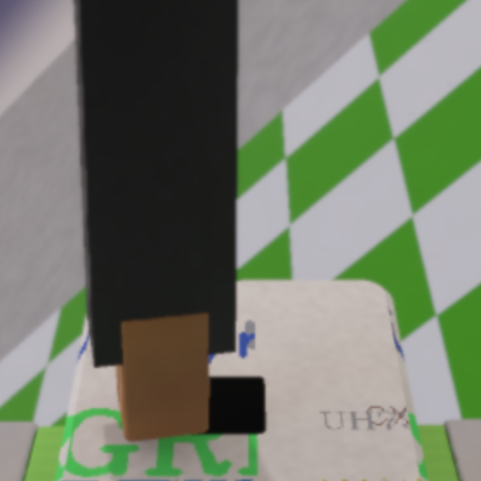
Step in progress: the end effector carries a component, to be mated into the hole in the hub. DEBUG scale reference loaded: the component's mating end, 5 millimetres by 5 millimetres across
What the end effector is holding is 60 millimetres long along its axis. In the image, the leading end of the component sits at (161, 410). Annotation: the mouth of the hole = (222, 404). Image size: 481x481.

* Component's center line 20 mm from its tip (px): (156, 115)
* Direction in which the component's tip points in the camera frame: [-0.03, 0.85, 0.53]
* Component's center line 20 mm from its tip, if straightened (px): (145, 114)
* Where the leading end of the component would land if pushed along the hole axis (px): (161, 412)
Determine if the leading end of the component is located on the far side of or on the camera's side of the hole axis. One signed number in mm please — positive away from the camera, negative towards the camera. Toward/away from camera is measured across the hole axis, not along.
-0.5
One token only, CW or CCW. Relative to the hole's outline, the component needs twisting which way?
CW
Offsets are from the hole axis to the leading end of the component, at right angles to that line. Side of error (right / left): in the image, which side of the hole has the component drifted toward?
Left
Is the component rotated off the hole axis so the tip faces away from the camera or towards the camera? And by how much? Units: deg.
0°
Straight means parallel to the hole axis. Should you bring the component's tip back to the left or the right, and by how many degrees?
The right, 2°
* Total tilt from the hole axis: 2°
